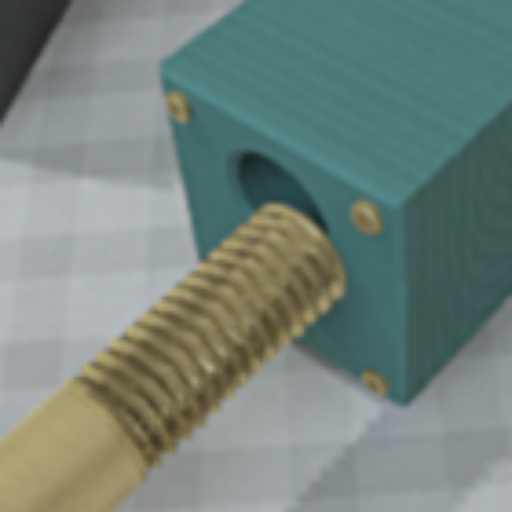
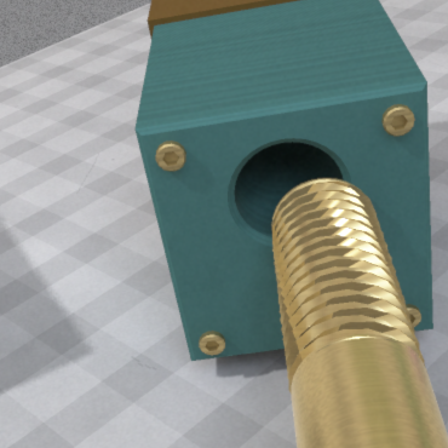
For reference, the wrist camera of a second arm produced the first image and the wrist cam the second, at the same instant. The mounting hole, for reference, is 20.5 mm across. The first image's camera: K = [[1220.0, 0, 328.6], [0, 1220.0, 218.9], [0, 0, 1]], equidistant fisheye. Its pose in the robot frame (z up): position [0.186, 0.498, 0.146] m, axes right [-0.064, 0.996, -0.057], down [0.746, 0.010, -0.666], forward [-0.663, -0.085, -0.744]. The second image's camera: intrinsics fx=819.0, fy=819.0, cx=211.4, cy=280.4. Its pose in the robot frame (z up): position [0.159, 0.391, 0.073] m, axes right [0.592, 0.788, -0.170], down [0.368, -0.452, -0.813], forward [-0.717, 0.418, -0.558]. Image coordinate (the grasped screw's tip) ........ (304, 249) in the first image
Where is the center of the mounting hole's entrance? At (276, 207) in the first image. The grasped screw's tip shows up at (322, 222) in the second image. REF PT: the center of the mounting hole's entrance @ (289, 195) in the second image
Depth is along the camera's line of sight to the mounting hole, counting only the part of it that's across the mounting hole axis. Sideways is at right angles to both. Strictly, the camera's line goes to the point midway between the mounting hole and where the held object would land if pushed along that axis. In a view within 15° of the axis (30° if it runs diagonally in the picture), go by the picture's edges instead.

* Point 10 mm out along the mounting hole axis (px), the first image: (235, 244)
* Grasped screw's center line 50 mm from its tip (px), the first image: (84, 450)
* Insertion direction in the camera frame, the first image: [0.65, -0.59, 0.48]
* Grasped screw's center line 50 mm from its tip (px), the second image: (362, 405)
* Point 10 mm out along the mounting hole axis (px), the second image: (294, 223)
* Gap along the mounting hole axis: 0.2 mm
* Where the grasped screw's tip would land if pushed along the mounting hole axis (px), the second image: (322, 221)
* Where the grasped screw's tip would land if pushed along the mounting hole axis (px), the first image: (304, 249)
